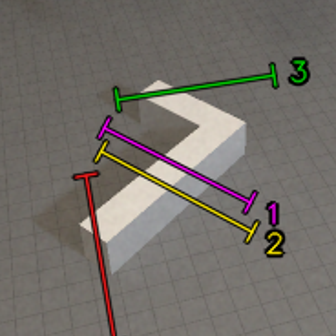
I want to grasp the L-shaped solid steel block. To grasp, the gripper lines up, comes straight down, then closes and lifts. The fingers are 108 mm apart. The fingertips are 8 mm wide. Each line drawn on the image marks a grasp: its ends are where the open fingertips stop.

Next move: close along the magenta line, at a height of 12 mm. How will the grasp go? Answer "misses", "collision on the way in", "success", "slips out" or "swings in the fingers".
success
